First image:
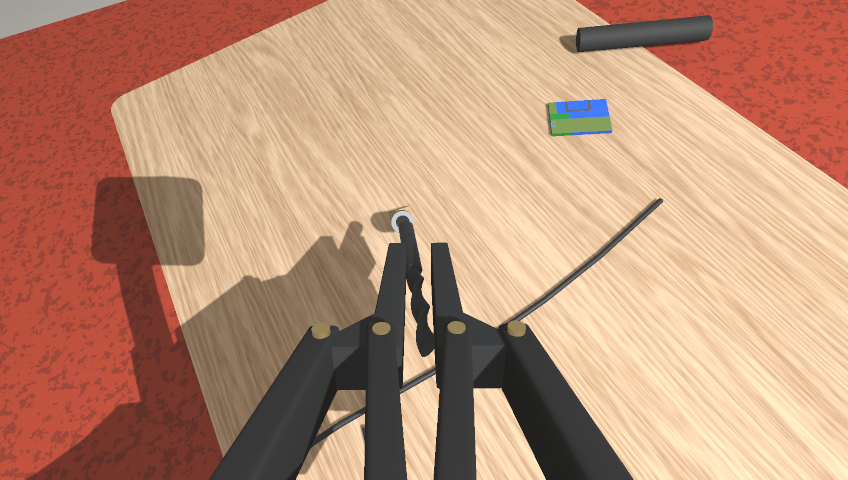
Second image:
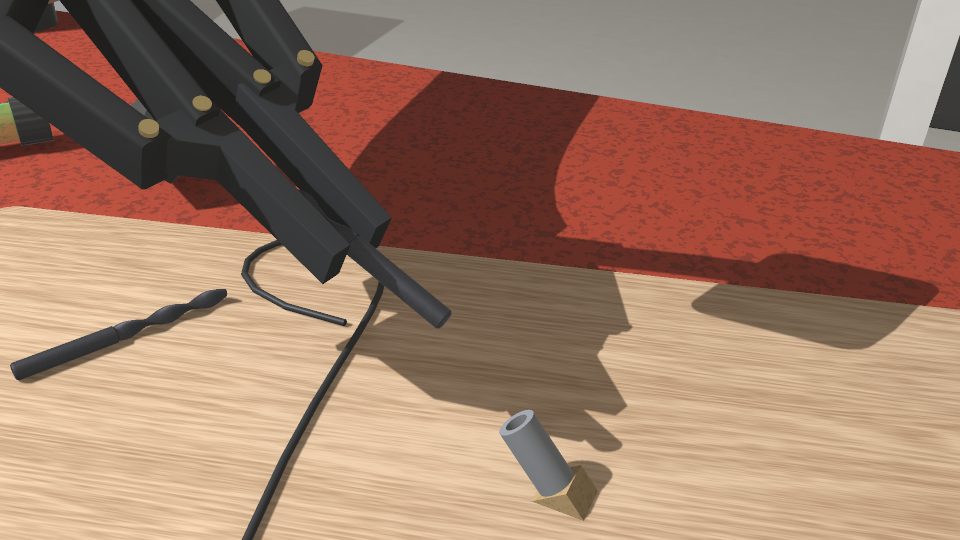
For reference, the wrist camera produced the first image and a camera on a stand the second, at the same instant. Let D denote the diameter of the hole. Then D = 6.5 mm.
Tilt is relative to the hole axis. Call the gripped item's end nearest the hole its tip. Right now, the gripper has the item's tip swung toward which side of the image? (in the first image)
Left

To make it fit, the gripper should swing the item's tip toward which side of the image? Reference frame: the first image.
Right

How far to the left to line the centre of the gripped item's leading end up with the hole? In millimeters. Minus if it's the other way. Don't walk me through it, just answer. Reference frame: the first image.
0.9

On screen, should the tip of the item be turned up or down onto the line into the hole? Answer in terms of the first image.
down

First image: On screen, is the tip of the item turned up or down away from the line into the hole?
up
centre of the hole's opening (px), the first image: [402, 222]
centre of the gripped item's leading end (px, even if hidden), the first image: [405, 226]
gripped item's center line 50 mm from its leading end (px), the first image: [419, 304]
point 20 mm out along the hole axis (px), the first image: [403, 224]
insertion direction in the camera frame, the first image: [-0.05, -0.09, 0.99]
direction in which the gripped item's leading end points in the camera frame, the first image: [-0.12, -0.51, 0.85]
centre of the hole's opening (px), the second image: [516, 422]
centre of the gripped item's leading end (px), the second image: [445, 321]
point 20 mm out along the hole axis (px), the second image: [475, 361]
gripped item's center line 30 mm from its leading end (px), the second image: [356, 247]
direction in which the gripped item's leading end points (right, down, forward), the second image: [0.77, 0.62, -0.12]
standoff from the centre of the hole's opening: 33.5 mm
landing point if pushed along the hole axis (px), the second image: [514, 424]
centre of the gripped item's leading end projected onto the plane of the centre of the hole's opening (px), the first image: [404, 222]

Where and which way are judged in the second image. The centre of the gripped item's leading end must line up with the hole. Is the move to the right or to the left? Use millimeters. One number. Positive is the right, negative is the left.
0.8

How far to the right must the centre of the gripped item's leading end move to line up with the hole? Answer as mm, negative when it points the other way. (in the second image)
0.8
